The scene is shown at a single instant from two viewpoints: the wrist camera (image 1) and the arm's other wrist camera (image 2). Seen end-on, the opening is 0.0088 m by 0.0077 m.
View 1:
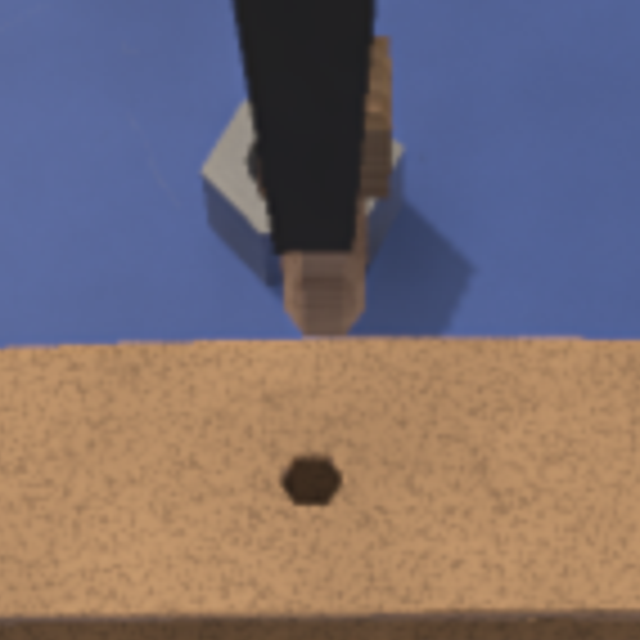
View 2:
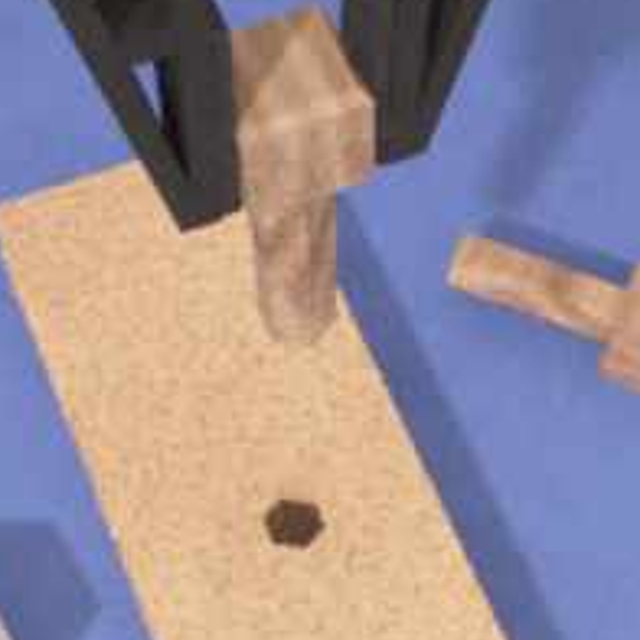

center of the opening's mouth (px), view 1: [311, 479]
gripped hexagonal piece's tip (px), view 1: [324, 311]
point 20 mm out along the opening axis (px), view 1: [305, 399]
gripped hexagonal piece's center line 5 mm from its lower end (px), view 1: [324, 282]
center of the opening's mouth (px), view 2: [294, 520]
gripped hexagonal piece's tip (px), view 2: [298, 318]
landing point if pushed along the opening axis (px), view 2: [297, 498]
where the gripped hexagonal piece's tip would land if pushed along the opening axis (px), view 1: [333, 490]
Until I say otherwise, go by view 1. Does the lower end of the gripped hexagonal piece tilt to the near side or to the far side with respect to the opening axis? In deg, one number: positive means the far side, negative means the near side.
-2
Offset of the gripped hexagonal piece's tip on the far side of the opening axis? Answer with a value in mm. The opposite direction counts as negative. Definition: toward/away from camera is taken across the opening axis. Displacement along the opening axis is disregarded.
-1.7
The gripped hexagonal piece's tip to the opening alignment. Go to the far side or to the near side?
far side
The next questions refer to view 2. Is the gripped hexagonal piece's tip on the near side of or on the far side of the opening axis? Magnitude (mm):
3.2 mm to the far side
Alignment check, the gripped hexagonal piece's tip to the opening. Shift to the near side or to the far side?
near side
